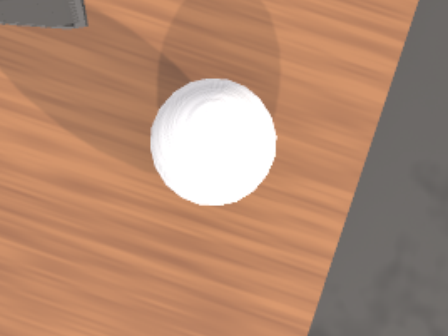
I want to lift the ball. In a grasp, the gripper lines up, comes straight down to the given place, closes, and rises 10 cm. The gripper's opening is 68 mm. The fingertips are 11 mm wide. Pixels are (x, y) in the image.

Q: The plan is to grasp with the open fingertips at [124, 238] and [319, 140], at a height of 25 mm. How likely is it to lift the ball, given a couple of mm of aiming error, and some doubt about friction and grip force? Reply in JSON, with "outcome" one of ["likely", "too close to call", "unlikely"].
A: {"outcome": "too close to call"}
